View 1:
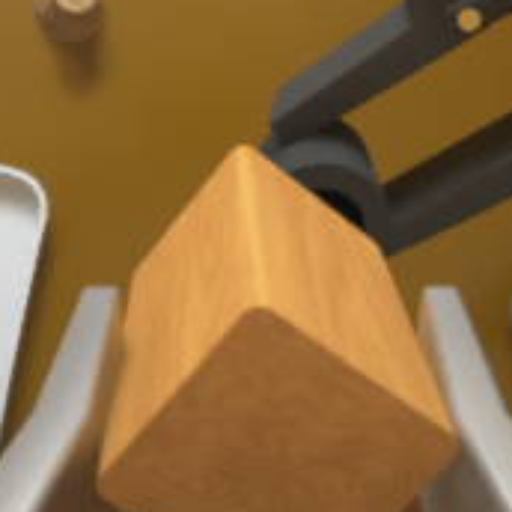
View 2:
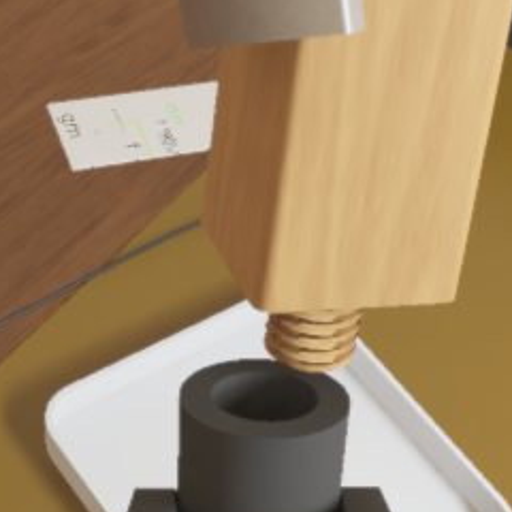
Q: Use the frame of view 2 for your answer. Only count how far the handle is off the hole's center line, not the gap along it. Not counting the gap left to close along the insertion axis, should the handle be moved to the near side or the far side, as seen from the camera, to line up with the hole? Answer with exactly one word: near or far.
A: near
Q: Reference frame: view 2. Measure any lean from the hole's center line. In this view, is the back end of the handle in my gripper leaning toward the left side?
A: No
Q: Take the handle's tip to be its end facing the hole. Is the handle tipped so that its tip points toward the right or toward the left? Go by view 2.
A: Its tip points toward the left.
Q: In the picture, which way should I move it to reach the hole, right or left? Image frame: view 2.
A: left
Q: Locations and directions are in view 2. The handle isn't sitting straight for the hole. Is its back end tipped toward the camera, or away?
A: Toward
